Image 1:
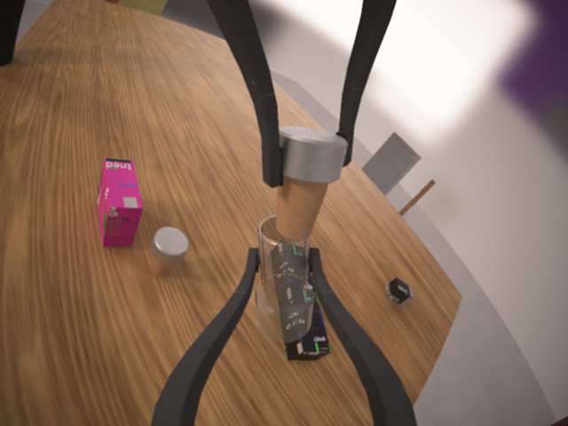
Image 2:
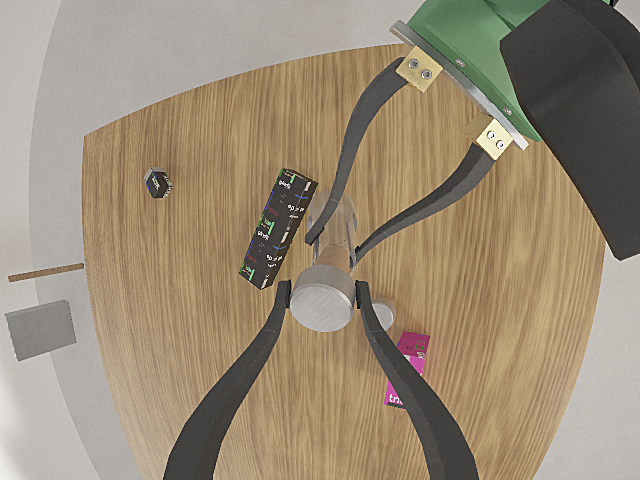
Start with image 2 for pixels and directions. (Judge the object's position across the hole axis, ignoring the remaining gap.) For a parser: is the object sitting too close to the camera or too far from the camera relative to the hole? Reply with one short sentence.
It is too close to the camera.
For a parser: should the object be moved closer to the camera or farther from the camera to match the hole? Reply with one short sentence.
It should be moved farther from the camera.
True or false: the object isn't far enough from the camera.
True
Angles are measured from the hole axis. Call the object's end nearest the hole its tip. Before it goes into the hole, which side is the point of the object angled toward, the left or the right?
It's angled toward the right.
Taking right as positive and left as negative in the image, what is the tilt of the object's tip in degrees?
10.7°
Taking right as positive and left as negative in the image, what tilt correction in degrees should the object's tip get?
-10.7°
